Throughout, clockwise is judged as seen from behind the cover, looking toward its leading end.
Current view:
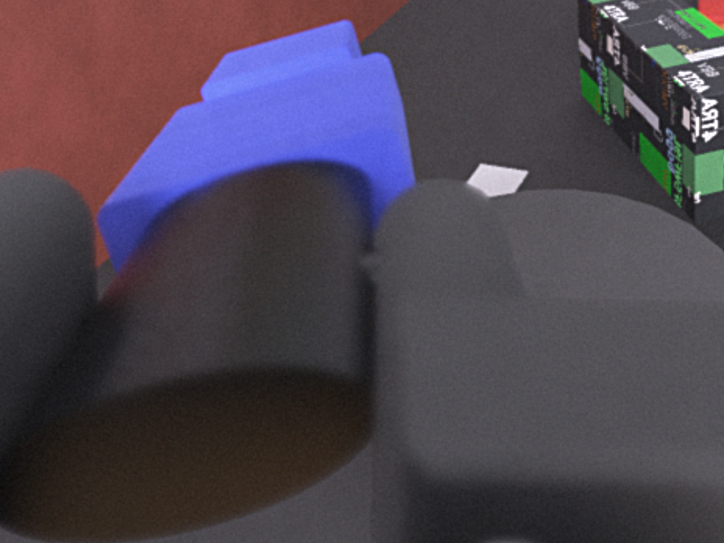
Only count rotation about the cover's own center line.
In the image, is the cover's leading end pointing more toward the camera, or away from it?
Away
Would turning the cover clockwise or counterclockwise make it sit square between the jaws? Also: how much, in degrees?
17.9° clockwise
